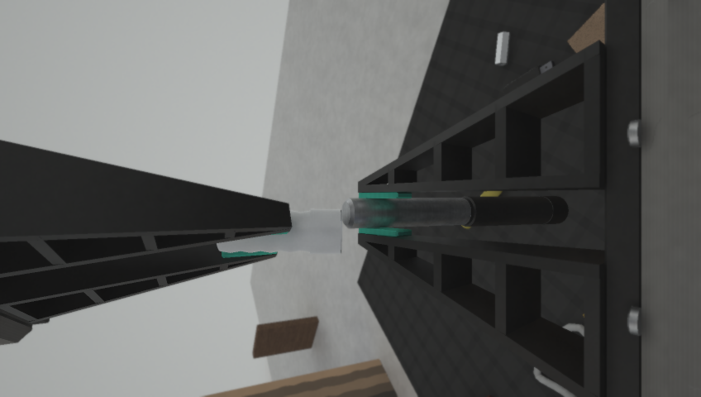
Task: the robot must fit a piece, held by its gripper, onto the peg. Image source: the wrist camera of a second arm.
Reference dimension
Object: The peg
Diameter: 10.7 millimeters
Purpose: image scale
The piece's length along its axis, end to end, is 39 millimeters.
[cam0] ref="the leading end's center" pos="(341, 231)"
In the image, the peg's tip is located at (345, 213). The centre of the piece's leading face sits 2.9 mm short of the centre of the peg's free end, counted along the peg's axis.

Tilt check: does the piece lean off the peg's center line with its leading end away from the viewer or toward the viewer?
Toward
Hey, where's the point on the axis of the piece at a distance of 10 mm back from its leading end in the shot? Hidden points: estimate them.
(311, 231)
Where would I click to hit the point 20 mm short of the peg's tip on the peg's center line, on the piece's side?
(288, 214)
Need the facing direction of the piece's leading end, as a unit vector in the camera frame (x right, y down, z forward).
[1.00, 0.01, 0.08]
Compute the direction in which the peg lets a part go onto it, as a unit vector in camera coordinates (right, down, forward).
[0.93, 0.00, 0.38]
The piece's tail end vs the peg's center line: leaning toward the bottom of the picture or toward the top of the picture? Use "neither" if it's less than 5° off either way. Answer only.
neither
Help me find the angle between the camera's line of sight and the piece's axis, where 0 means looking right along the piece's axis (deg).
87
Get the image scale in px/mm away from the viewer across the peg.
1.1
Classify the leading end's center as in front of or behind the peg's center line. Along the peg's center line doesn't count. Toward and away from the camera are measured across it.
In front
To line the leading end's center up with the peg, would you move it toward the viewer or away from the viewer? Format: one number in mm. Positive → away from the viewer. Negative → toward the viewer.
2.8
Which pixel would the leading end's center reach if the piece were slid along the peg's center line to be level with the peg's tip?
(349, 231)
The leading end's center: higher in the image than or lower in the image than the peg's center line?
Lower
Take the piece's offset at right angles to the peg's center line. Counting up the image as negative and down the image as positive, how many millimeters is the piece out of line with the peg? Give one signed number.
+6.1 mm
